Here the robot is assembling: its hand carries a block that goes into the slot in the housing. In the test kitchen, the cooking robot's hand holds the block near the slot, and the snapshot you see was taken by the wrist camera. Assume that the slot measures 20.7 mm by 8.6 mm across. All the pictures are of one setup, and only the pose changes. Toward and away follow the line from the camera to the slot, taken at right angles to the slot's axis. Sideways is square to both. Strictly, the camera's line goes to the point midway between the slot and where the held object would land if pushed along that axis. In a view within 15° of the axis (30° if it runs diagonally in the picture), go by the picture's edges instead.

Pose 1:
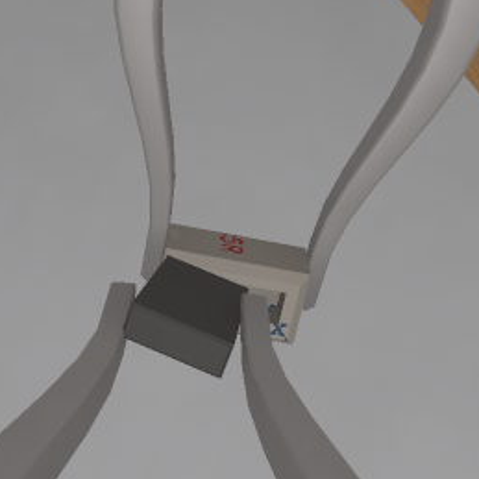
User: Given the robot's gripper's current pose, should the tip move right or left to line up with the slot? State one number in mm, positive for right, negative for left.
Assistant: 8

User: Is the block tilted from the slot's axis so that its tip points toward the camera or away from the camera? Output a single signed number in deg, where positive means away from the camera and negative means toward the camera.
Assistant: 13

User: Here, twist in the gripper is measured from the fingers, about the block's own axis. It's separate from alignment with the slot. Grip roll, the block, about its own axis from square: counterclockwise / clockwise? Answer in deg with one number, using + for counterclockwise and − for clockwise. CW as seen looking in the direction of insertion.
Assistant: -16

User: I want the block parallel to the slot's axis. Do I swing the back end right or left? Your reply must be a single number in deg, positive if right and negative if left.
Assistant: 6

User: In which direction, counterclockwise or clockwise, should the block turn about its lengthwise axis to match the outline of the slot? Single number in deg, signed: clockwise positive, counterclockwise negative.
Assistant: -9

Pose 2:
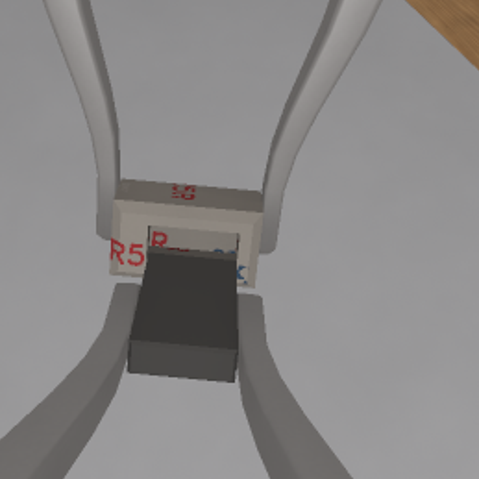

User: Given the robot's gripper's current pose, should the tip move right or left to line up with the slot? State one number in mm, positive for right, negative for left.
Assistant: 0

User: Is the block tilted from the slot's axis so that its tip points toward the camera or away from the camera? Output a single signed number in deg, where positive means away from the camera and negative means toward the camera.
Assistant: 0

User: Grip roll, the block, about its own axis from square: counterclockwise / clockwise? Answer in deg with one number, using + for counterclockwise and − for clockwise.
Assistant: 0

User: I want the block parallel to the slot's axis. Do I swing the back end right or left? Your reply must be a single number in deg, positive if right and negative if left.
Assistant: 0

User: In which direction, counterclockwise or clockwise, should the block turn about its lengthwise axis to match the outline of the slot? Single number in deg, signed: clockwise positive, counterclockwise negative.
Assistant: 0

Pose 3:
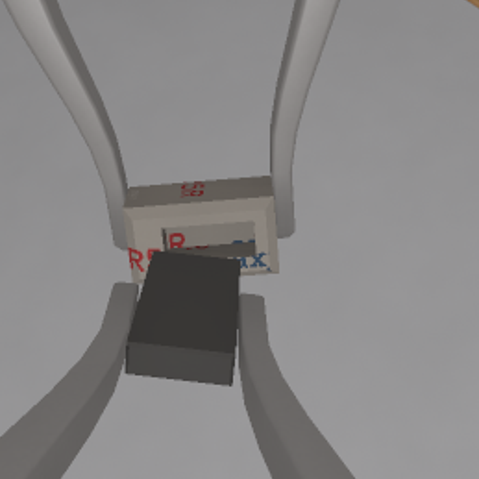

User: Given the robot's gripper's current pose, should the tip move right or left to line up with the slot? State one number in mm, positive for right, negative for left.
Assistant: 3

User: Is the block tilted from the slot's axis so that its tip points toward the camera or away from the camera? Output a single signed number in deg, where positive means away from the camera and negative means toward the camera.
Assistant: -2

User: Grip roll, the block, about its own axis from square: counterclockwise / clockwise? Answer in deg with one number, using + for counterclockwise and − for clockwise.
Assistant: 0

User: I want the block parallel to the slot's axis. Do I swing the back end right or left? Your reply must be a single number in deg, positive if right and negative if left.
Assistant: 3

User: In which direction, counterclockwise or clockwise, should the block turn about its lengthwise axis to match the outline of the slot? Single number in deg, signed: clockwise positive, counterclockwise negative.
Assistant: -10

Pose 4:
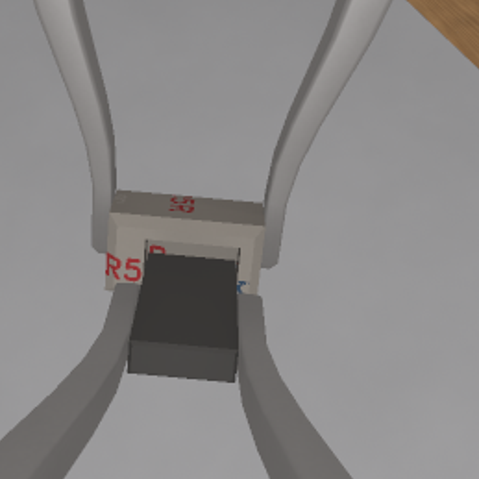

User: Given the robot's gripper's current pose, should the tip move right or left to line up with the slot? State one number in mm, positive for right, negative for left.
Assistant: 0

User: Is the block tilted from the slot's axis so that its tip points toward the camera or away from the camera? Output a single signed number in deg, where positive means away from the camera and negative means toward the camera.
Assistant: 0

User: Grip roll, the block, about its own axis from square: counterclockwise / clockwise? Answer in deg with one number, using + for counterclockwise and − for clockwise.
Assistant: 0

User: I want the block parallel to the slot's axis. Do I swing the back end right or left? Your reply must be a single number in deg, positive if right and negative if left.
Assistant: 0

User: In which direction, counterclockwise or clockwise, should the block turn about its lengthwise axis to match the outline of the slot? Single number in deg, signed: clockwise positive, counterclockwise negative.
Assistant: 0

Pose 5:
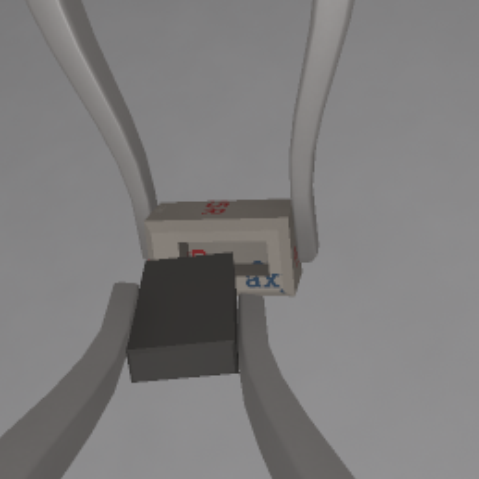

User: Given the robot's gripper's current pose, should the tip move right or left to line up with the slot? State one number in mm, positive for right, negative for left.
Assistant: 5

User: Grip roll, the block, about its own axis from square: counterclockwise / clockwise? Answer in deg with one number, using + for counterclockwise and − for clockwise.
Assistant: 12

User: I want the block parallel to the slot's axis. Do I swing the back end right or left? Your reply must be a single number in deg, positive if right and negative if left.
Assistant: -12

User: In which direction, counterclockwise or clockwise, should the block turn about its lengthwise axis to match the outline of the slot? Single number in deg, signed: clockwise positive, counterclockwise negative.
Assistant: 0
